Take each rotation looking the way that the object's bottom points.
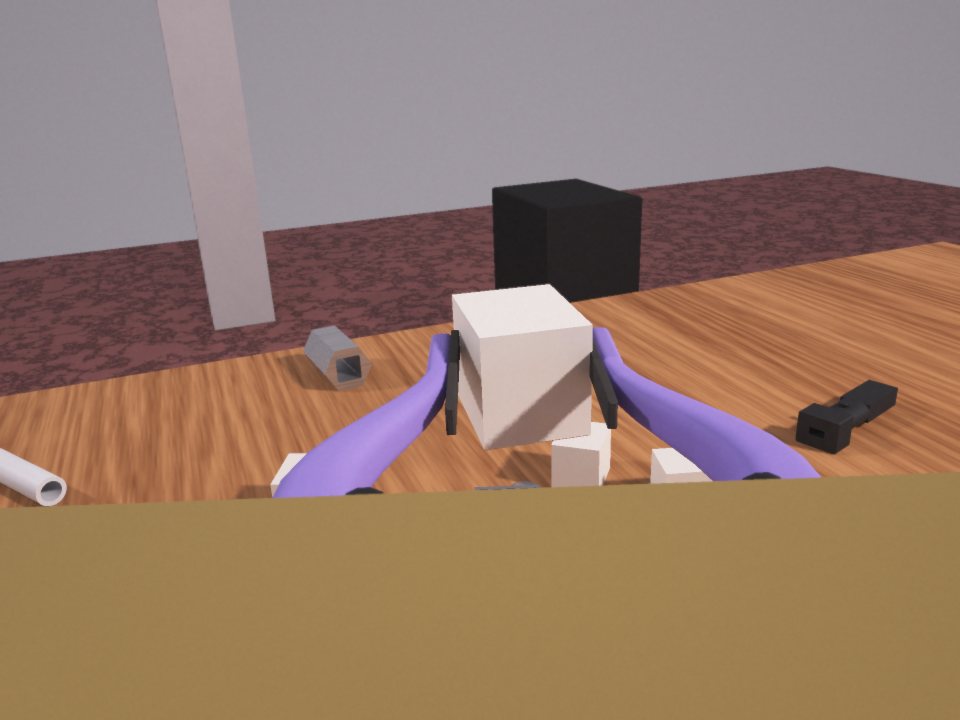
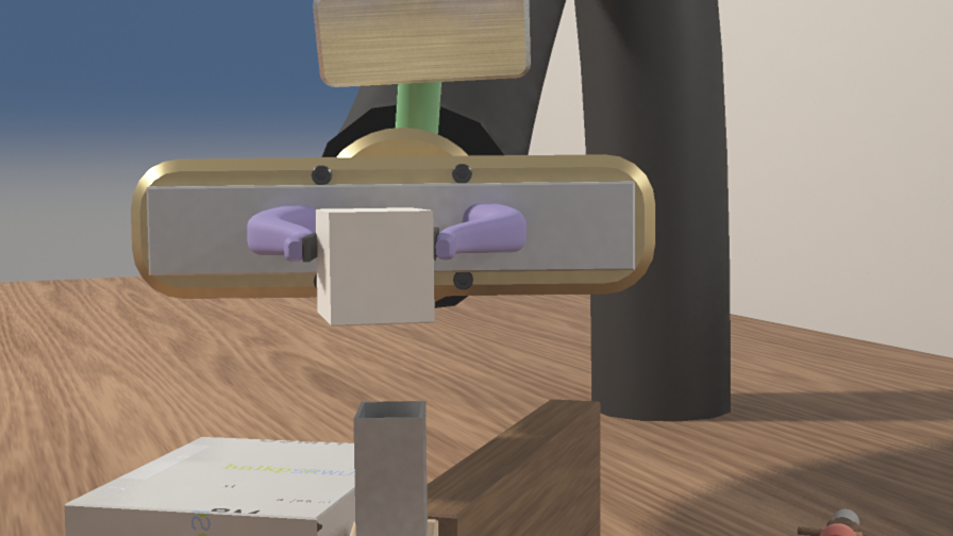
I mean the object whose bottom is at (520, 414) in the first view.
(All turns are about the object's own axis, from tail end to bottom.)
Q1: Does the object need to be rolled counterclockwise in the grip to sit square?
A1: No
